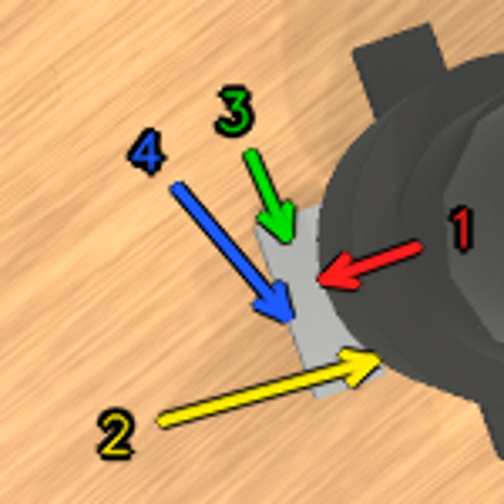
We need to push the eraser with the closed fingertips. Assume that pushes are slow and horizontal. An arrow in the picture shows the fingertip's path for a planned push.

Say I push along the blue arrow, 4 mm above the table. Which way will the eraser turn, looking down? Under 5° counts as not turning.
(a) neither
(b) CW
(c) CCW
a
